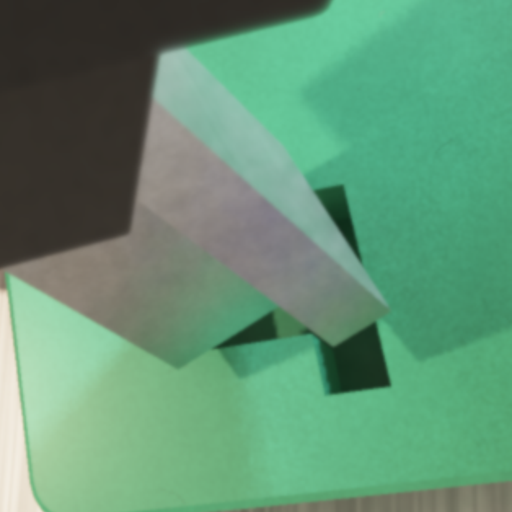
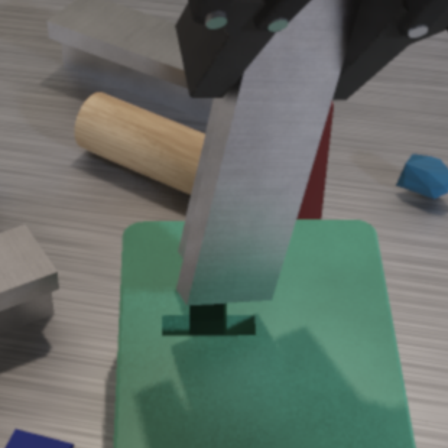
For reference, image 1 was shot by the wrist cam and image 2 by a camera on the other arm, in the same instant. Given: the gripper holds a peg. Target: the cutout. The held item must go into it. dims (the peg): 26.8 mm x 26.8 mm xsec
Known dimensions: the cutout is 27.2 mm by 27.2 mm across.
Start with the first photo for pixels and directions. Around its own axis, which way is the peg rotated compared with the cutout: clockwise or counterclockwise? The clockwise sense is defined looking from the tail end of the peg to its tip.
Counterclockwise

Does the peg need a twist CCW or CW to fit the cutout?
It needs a 20° twist CW.

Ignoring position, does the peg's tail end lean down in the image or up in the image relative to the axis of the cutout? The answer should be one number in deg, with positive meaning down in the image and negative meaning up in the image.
-11

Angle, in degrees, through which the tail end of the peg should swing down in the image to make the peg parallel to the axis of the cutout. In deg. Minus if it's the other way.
11

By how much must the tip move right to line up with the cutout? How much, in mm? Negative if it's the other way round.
0

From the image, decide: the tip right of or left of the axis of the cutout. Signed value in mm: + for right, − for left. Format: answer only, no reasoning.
0

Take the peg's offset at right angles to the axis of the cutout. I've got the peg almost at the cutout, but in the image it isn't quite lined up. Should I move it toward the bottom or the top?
bottom

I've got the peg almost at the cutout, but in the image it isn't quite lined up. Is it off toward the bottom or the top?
top
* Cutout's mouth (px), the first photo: (264, 299)
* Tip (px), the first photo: (245, 281)
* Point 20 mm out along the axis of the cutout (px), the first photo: (233, 276)
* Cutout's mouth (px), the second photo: (207, 302)
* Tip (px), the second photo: (211, 276)
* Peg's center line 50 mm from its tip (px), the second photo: (252, 118)
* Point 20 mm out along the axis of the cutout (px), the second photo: (208, 252)
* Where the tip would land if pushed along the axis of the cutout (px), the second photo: (211, 301)
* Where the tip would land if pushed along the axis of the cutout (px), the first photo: (260, 292)

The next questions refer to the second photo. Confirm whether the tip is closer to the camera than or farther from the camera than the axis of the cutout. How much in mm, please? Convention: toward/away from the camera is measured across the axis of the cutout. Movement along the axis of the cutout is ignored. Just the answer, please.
0 mm
